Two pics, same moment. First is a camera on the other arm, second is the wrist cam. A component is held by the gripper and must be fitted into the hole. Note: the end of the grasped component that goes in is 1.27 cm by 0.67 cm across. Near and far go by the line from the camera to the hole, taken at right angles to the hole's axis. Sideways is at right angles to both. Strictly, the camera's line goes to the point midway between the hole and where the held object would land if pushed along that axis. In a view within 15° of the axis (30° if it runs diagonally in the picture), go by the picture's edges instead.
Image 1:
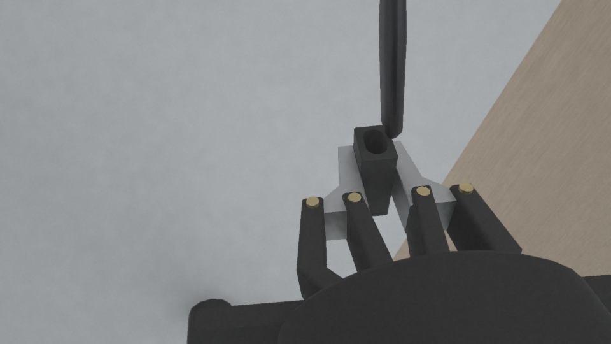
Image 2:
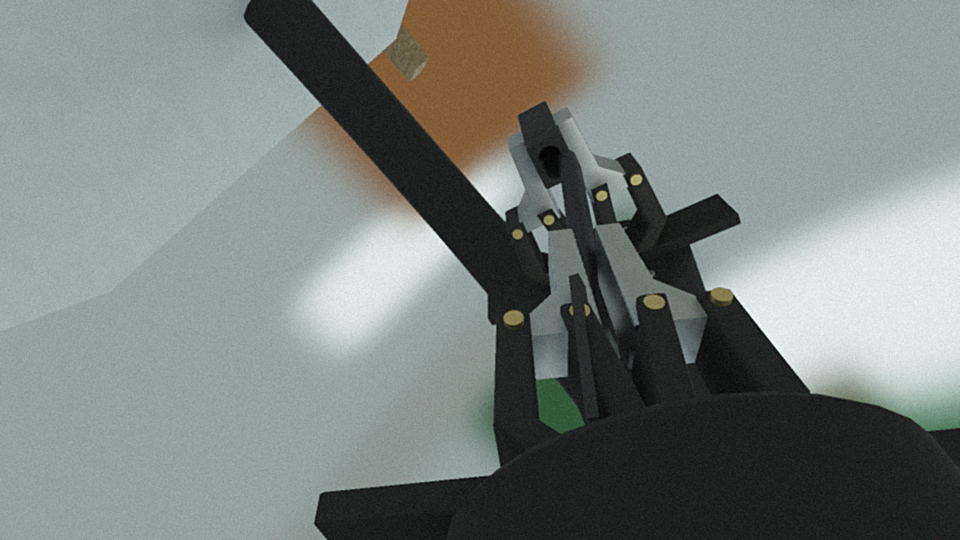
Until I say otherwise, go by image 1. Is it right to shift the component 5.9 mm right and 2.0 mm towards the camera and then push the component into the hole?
Not yet. That move goes the wrong way. Swing the component's tail end 5.8° right and 3.7° away from the camera, pivoting on its leading end. Move the component 5.9 mm left and 2.0 mm towards the camera. Then push it straight in.
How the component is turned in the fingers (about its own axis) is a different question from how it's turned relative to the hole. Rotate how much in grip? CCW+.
-21.9°
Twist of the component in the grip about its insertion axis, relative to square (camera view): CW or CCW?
CCW
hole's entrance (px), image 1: [374, 141]
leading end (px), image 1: [391, 132]
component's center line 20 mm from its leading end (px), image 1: [391, 89]
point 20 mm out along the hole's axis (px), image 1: [379, 98]
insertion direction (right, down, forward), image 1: [0.09, 0.68, 0.73]
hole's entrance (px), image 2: [552, 162]
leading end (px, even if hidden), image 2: [569, 159]
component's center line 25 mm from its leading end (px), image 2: [574, 194]
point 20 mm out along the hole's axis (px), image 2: [561, 185]
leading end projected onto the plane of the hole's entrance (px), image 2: [567, 155]
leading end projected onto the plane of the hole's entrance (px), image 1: [390, 139]
